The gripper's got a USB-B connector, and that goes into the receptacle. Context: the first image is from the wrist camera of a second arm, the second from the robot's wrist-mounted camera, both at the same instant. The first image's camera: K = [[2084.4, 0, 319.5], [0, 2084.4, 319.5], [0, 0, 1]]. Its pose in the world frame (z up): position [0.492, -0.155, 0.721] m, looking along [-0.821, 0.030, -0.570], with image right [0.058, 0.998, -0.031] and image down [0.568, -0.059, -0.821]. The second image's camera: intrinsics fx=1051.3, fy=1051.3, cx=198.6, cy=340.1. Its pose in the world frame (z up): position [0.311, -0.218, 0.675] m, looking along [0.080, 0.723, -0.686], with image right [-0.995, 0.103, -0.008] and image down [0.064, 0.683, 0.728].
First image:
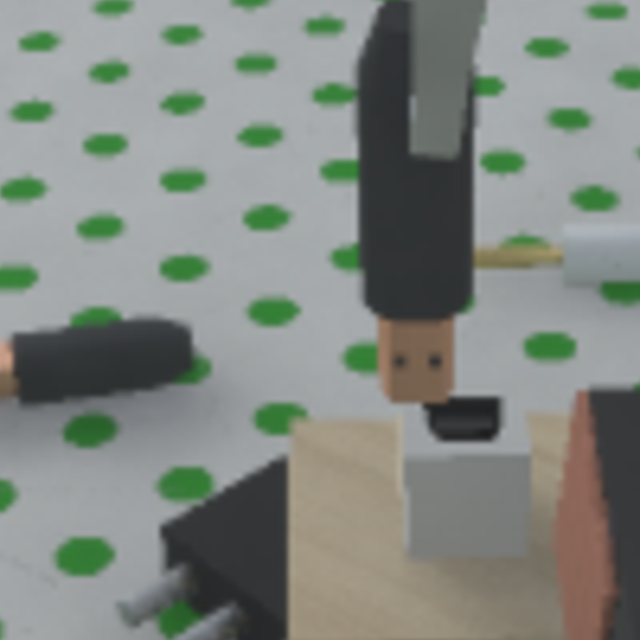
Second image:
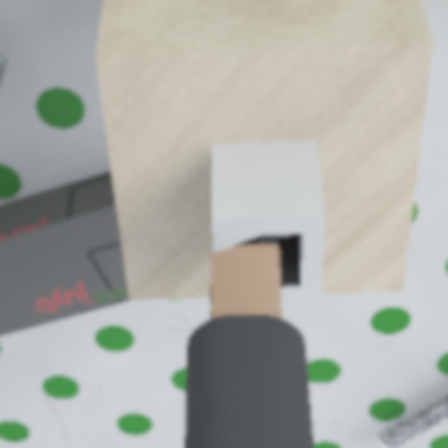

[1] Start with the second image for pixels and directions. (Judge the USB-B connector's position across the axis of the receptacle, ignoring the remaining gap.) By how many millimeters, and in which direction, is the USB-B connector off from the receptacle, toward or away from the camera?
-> 5 mm toward the camera
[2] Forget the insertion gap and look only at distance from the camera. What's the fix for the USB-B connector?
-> Move it away from the camera.
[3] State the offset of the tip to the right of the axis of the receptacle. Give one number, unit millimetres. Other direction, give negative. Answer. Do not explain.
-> -3
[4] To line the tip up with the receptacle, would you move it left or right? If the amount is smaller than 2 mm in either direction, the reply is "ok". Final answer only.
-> Right
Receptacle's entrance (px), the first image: (464, 418)
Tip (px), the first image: (417, 385)
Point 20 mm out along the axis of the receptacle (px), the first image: (465, 265)
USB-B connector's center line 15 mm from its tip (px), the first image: (416, 266)
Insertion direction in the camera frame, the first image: [0.03, 0.82, 0.57]
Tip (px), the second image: (243, 270)
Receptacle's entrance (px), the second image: (268, 261)
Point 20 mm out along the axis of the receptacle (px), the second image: (275, 389)
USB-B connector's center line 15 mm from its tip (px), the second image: (246, 372)
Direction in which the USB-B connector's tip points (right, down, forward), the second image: [0.01, -0.73, 0.69]
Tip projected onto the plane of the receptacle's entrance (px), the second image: (242, 229)
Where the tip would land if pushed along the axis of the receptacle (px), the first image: (417, 437)
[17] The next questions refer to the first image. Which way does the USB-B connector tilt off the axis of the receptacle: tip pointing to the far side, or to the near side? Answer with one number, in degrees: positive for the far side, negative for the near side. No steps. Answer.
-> 0.0
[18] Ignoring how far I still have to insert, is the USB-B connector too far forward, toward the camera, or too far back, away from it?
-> It's too far forward.
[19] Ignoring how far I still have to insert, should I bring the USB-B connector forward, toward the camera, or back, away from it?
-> I should bring it back.
